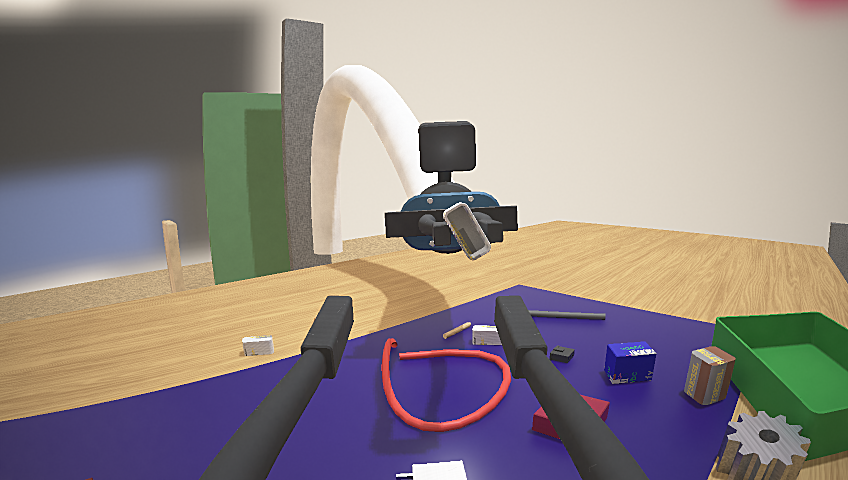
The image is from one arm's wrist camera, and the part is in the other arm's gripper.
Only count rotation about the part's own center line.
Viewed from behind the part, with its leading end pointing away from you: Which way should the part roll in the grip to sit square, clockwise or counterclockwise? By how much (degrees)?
28° counterclockwise
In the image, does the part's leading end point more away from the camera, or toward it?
Toward
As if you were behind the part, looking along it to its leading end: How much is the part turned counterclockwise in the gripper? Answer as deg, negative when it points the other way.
-28
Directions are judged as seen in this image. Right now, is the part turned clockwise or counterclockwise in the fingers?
Counterclockwise
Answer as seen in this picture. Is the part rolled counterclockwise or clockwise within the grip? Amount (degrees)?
28° counterclockwise
